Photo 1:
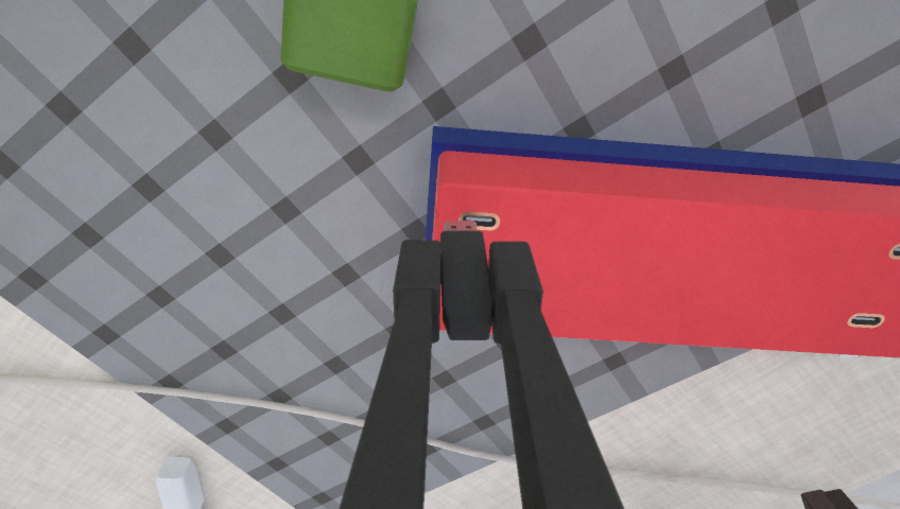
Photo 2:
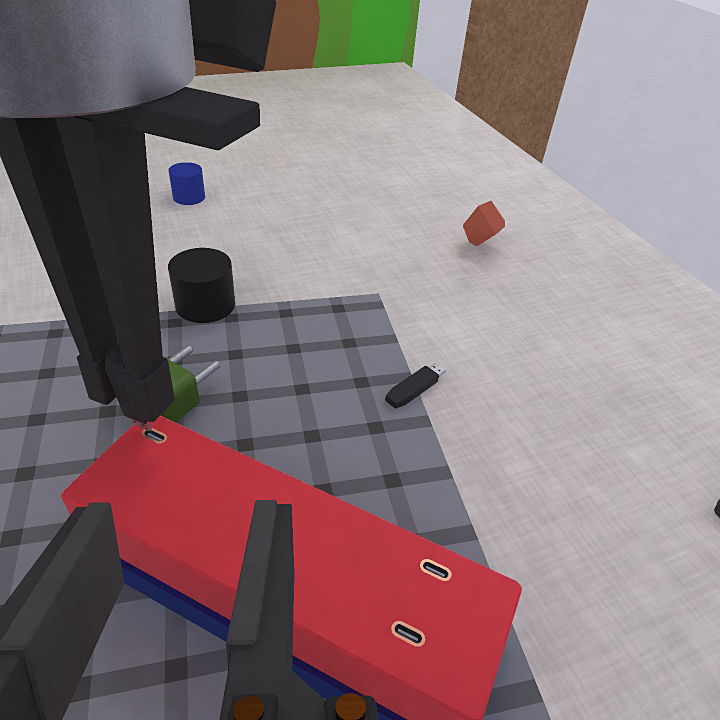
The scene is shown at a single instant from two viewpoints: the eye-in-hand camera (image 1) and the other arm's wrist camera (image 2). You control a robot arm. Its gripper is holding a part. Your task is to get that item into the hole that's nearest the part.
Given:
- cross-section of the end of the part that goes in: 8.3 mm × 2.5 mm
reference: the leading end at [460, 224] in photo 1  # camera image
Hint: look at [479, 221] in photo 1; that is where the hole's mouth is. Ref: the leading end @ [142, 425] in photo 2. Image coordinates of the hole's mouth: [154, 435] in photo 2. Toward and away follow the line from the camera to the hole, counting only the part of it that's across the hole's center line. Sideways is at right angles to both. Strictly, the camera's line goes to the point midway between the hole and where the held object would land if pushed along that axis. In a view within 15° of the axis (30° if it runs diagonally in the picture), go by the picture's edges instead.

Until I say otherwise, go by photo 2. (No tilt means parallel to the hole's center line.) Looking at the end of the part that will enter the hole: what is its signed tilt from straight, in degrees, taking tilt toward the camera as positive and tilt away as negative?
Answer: -4°

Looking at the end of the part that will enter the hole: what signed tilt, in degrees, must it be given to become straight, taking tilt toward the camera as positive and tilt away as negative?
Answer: 4°

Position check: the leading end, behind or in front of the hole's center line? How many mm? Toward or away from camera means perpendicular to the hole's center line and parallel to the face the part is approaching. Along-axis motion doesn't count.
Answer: Behind, 3.9 mm

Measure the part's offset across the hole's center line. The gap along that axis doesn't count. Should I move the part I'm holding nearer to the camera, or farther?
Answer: I should move it nearer.

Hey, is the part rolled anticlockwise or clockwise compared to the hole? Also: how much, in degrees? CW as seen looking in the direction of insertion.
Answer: Anticlockwise, 4°

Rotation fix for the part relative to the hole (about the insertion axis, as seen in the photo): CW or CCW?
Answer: CW
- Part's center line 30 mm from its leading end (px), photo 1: [466, 301]
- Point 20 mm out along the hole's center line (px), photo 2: [145, 400]
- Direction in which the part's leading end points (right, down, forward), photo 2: [-0.05, 0.67, 0.74]
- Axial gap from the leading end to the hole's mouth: 2.7 mm
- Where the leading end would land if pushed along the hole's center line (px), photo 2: [144, 430]
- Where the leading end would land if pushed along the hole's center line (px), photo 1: [459, 219]
